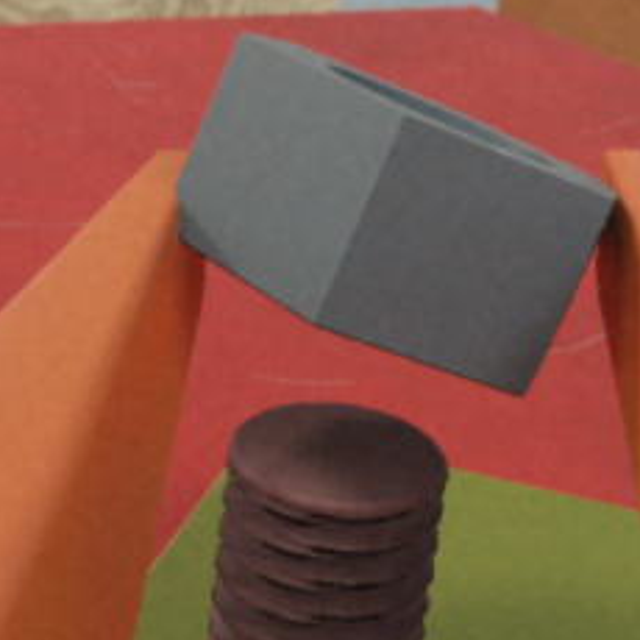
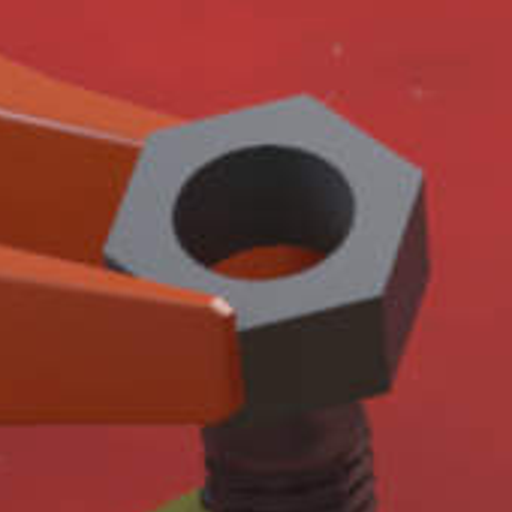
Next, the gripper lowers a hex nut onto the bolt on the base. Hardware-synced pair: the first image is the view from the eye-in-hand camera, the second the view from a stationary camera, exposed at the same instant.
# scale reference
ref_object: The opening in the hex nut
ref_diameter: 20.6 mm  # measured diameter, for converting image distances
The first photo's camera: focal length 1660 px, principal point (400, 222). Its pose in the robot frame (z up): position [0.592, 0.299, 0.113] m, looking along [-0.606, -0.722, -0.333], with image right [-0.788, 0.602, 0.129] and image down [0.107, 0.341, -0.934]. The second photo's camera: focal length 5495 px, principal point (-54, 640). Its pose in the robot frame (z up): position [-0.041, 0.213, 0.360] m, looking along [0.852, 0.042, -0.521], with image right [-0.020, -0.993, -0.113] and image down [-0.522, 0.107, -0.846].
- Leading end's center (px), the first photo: (359, 300)
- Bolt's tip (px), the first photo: (339, 448)
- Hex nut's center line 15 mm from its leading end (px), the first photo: (431, 137)
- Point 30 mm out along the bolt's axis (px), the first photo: (383, 118)
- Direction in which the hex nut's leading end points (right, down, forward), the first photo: [-0.40, 0.91, 0.12]
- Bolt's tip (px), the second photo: (285, 420)
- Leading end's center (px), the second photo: (274, 313)
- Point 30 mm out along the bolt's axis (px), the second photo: (263, 188)
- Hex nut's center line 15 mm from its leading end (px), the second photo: (264, 224)
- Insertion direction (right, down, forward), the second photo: [0.11, 0.85, 0.52]
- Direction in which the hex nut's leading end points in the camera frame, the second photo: [0.12, 0.62, 0.78]
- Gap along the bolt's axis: 14.0 mm
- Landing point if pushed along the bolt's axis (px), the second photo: (284, 420)
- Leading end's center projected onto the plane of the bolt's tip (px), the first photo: (339, 449)

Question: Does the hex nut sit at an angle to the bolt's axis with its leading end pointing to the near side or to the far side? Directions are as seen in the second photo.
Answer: Far side
